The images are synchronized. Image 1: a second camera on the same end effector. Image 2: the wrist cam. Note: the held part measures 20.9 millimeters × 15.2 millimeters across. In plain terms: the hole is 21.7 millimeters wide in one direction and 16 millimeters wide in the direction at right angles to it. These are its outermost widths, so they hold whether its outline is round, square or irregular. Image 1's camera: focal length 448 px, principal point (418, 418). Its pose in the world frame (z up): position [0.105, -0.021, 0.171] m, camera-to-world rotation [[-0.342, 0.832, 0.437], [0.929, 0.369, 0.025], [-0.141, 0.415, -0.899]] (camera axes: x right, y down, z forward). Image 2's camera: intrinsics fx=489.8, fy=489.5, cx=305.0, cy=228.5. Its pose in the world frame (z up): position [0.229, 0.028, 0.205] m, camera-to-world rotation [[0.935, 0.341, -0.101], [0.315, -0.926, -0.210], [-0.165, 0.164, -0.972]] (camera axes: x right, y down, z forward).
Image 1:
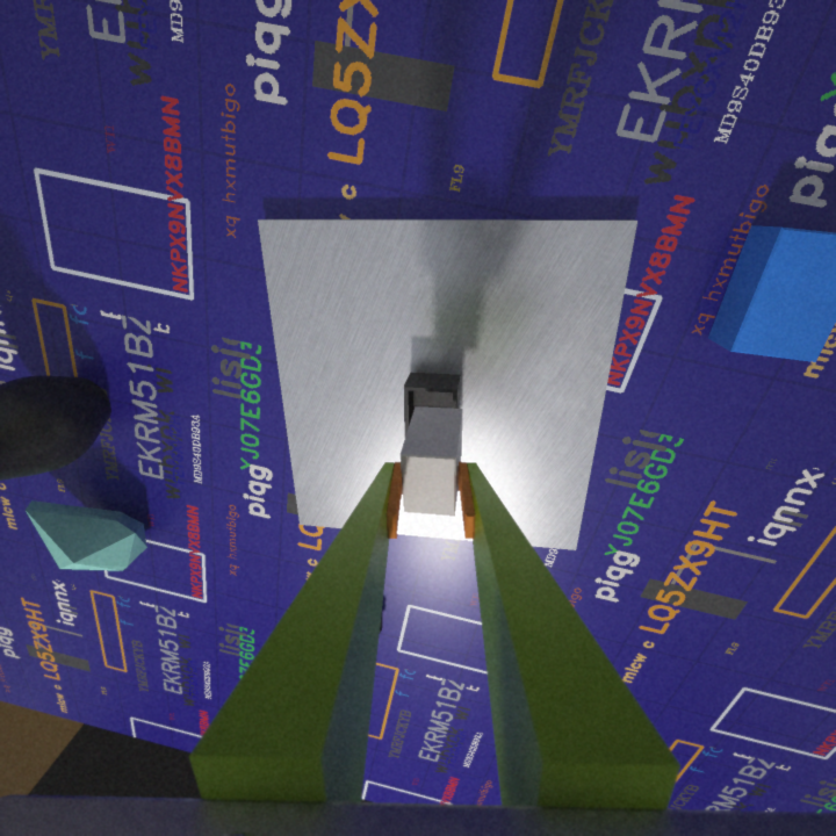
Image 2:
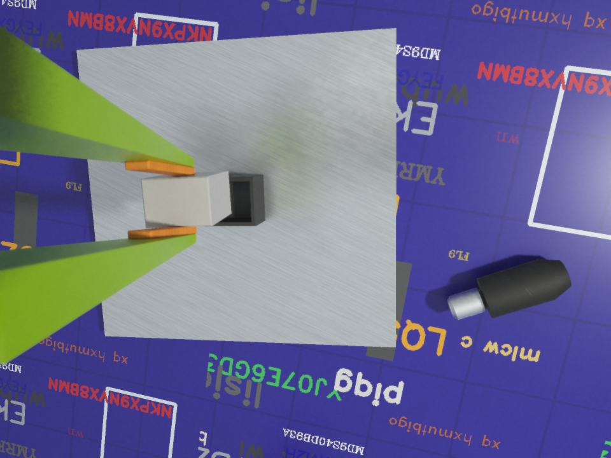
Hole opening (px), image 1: (430, 419)
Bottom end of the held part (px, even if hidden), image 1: (439, 434)
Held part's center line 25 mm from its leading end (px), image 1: (429, 481)
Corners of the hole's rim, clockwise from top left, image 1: (408, 390), (452, 392), (451, 446), (408, 443)
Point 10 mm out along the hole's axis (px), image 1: (426, 431)
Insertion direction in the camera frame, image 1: [0.14, -0.41, 0.90]
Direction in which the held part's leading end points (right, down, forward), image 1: [0.15, -0.50, 0.85]
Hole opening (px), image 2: (223, 202)
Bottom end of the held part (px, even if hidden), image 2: (201, 193)
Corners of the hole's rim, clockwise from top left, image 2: (196, 182), (249, 181), (251, 222), (198, 222)
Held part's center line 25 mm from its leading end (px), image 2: (178, 201)
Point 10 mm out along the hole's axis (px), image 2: (214, 205)
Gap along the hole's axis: 16.7 mm
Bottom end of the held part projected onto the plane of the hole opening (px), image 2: (217, 189)
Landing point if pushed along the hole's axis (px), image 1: (443, 414)
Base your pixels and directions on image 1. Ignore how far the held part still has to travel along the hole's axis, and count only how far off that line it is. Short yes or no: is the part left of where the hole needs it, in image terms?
No
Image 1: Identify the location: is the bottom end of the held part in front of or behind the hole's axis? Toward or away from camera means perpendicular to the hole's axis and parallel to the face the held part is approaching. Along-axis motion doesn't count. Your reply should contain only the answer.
In front
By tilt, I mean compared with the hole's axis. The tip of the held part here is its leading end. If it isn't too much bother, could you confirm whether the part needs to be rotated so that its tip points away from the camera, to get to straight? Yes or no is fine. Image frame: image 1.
Yes
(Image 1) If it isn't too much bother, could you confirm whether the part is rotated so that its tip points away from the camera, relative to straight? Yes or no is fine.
No
